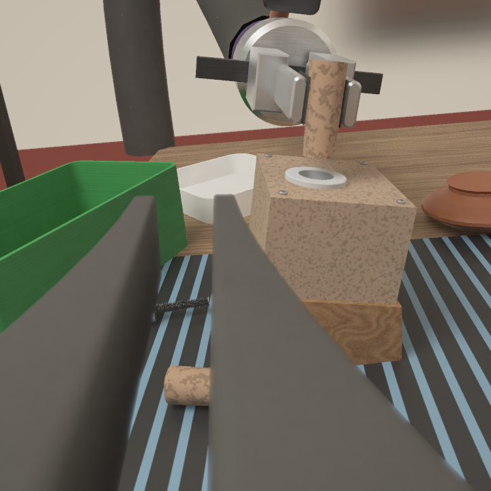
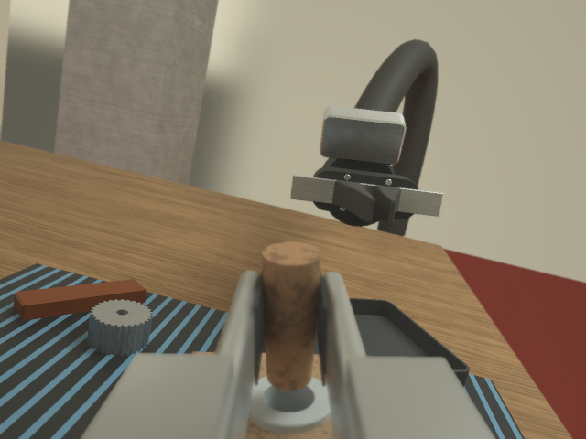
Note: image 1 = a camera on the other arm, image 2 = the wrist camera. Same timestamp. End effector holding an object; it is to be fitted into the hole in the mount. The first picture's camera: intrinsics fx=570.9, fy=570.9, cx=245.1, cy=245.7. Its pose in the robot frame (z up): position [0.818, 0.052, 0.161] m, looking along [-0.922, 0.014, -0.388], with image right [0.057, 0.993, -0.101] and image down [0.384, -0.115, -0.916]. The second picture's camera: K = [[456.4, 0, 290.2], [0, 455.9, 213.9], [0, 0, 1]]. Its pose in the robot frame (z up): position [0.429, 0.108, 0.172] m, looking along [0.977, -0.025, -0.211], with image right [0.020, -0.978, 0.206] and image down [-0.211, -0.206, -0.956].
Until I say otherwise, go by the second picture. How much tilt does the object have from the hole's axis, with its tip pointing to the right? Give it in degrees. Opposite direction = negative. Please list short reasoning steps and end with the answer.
Tip at (289, 375)
30 mm back along its center line: (291, 290)
If it were straight, that would be at (290, 285)
The difference has a component of 0.9 px to the right
At about 3.35 px/mm, that's 0.9 / 3.35 = 0.3 mm
Its back end leans asin(0.3 / 30) = 1° that way, so its tip points to the left
So: -1
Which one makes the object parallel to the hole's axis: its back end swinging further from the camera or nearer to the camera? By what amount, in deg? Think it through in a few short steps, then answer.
If it were straight, the object would be seen about 58° from end-on
It's seen about 52° from end-on
Its back end leans 58 - 52 = 6° nearer to the camera, so its tip points further from the camera
So: Further, 6°
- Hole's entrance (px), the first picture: (316, 174)
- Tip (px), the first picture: (318, 156)
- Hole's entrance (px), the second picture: (289, 396)
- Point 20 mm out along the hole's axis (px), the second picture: (289, 339)
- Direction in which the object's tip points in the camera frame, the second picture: [-0.02, 0.95, 0.32]
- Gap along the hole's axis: 8.3 mm
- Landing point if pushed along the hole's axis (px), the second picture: (288, 399)
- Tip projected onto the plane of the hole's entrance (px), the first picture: (315, 173)
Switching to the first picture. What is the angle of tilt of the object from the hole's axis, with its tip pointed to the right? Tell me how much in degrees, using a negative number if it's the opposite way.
2
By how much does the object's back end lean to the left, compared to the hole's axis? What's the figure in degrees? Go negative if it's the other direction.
2
